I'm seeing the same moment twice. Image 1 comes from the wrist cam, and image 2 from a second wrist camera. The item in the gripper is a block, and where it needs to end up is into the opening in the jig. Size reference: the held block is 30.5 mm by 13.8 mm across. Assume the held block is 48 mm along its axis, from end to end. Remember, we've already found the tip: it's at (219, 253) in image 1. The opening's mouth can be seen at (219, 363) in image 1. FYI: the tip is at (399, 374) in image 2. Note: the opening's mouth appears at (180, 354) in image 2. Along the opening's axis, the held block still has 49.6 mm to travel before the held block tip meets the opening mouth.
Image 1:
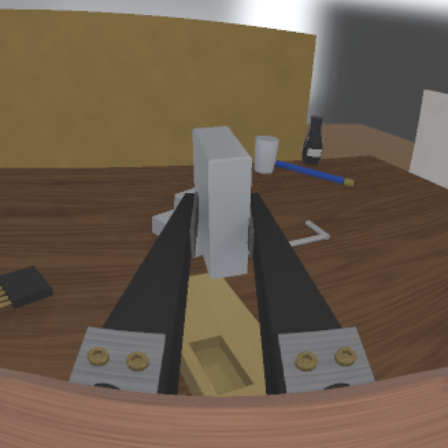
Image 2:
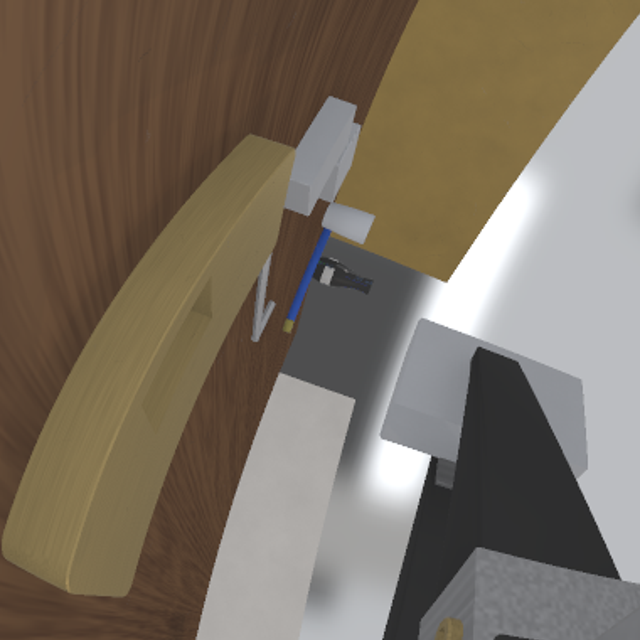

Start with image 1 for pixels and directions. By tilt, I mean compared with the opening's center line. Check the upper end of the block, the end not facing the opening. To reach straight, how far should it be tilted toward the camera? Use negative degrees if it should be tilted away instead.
-7°
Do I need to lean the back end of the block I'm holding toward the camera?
No.
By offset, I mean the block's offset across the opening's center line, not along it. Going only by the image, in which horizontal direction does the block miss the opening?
Leftward
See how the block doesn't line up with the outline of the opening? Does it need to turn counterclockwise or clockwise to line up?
counterclockwise
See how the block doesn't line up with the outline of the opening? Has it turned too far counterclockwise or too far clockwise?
clockwise
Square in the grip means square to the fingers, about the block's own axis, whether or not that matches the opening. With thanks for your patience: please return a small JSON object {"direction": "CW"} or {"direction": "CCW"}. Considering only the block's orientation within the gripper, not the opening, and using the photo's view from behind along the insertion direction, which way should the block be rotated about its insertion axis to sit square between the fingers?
{"direction": "CW"}
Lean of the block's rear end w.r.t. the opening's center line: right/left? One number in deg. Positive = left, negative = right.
+5
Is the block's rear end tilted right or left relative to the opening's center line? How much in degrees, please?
Left, 5 degrees
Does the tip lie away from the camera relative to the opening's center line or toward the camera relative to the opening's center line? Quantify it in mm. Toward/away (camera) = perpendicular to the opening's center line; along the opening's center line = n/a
Away, 16 mm
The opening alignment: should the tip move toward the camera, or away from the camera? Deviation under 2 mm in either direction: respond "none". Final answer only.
Toward
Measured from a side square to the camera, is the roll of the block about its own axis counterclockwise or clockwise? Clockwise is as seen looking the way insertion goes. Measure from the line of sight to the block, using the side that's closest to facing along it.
Counterclockwise
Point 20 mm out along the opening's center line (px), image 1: (223, 332)
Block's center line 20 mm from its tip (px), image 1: (219, 211)
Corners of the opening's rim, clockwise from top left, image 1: (188, 342), (220, 335), (254, 383), (218, 395)
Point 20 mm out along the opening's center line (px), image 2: (262, 384)
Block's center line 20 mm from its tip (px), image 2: (475, 400)
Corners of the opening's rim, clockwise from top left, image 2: (210, 275), (212, 317), (155, 435), (141, 405)
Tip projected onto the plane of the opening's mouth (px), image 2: (211, 305)
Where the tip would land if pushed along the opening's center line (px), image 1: (210, 337)
